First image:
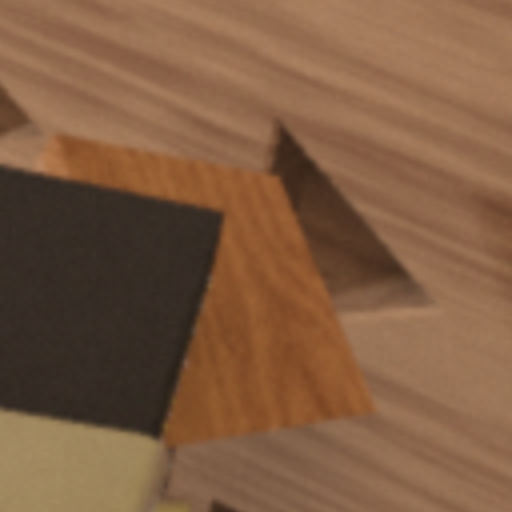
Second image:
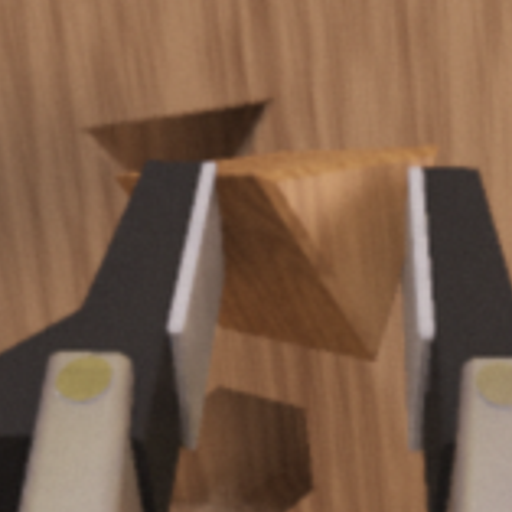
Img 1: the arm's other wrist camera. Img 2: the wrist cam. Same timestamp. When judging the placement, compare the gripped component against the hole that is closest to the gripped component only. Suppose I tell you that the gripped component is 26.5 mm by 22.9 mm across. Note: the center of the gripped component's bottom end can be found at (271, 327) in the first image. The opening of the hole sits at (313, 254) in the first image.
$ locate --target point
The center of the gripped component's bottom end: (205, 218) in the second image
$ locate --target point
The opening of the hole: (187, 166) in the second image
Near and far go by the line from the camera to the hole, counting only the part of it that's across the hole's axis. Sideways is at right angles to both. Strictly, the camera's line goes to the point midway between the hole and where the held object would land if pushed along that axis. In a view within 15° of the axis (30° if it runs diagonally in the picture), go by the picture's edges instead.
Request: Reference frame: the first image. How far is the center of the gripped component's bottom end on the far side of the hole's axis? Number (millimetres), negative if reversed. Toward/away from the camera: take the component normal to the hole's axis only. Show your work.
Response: The first image: leading end at (271, 327), hole at (313, 254)
The second image: leading end at (205, 218), hole at (187, 166)
Let g be the gap along the axis, d the offset away from the first image's camera, and s the offset downward in the first image
s ≈ 2.8 mm
In the first image it looks 7.8 mm out along the axis: 0.61 g + 0.79 d - 0.01 s = 7.8
In the second image it looks 7.6 mm out along the axis: 0.29 g - 0.66 d + 0.69 s = 7.6
Solving: g = 15.3 mm, d = -1.9 mm
Final answer: -1.9
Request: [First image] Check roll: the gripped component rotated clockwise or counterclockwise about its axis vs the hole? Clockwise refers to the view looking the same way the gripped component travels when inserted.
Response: Clockwise
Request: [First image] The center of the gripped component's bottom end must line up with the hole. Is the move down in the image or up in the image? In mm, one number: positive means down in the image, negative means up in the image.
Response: -2.8
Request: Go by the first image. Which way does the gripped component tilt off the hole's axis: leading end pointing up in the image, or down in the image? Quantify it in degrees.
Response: Down, 21 degrees
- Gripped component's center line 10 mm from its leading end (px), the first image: (215, 328)
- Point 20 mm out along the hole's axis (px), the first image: (216, 338)
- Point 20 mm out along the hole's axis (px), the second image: (204, 205)
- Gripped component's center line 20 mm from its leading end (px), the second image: (286, 222)
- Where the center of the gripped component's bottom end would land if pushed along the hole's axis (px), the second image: (191, 187)
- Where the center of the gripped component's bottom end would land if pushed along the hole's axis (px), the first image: (339, 264)
